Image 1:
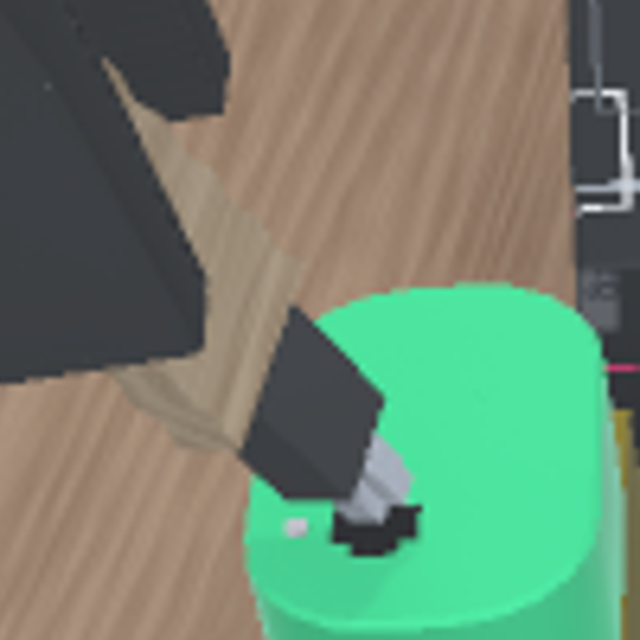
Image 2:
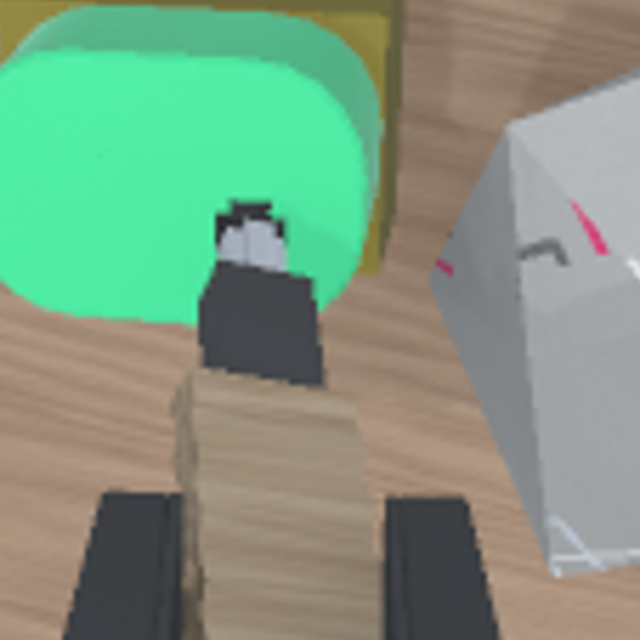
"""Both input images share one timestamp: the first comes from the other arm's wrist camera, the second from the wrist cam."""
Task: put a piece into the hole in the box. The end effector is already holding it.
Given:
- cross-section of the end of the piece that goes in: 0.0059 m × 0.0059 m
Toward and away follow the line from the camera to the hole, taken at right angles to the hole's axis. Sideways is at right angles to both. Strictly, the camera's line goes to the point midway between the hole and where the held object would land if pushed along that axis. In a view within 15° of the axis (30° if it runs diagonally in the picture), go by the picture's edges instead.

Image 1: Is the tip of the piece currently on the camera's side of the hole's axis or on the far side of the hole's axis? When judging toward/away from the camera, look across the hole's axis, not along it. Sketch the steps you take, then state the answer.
Image 1: tip at x=379, y=491, hole at x=375, y=524
Image 2: tip at x=250, y=241, hole at x=249, y=234
Let g be the gap along the axis, d the offset away from image 1's camera, and s the offset to the right in image 1
s ≈ 0.9 mm
In image 1 it looks 2.4 mm out along the axis: 0.74 g + 0.68 d = 2.4
In image 2 it looks 0.3 mm across the axis (right is positive): -0.85 d - 0.53 s = 0.3
Solving: g = 4.1 mm, d = -0.9 mm
Answer: camera's side
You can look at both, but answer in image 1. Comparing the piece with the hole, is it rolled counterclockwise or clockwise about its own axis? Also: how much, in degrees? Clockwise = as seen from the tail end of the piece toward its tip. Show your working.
Across its tip, its midline runs from x=369, y=524 to x=390, y=459
Matched to the hole, that would run from x=380, y=522 to x=379, y=461
So it's rolled about 20° clockwise
Answer: clockwise, 20°
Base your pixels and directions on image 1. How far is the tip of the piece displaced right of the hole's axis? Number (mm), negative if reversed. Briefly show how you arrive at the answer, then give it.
Tip at x=379, y=491, hole at x=375, y=524
Gap along the axis ≈ 4.2 mm
Pushed straight in, it lands at x=387, y=530
Its miss has a component of 11.0 px right
Scale that way ≈ 12.46 px/mm
Offset = 11.0 / 12.46 = 0.9 mm
Answer: 0.9
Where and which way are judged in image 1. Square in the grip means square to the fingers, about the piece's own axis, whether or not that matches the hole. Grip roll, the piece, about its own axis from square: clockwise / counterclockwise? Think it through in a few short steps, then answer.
Across its tip, its midline runs from x=369, y=524 to x=390, y=459
Square in the fingers, that would run from x=379, y=522 to x=379, y=461
So it's rolled about 19° clockwise
Answer: clockwise
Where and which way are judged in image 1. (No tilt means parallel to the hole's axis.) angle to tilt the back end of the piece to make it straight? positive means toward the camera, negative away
-8°
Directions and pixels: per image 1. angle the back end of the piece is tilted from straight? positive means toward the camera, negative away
+8°
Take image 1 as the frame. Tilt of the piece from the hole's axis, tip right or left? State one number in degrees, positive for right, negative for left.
23
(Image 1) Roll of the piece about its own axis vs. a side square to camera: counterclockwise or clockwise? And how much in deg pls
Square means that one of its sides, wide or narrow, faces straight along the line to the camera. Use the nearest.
Hard to tell from this view: somewhere between 29° counterclockwise and 60° counterclockwise. A closer look or another angle would help.
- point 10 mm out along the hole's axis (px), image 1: x=354, y=432
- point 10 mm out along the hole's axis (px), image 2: x=233, y=276
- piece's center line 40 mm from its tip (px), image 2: x=281, y=590
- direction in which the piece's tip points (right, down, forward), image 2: [-0.08, -0.66, 0.75]
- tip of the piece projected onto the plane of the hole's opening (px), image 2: x=257, y=224
